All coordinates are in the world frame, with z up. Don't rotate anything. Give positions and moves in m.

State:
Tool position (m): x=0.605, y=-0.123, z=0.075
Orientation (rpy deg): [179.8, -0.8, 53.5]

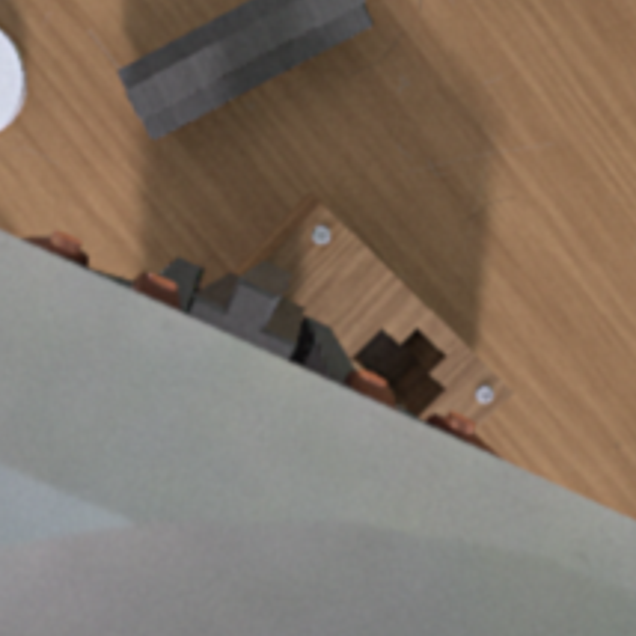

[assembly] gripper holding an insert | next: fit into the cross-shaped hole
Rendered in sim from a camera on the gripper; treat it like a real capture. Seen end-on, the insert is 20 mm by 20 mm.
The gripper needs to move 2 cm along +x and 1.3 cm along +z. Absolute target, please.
x=0.625, y=-0.123, z=0.088
